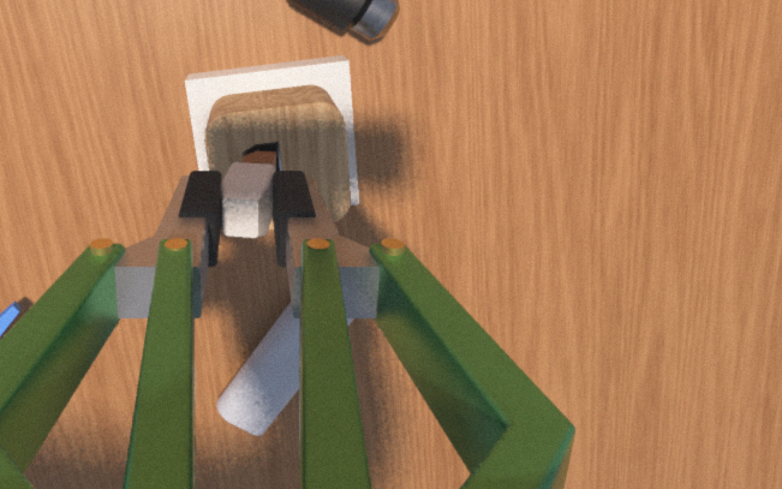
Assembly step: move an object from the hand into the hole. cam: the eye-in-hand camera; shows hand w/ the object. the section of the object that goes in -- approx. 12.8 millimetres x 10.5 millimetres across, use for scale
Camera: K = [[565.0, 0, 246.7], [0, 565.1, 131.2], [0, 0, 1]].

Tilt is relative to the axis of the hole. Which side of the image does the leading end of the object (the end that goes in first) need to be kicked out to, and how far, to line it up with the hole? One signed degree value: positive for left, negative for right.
9.5°
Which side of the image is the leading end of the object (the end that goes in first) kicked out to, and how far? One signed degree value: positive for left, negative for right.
-9.5°
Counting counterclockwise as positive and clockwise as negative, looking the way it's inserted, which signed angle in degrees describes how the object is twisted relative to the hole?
-7.1°
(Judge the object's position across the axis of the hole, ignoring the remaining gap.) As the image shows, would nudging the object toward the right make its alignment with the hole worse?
No
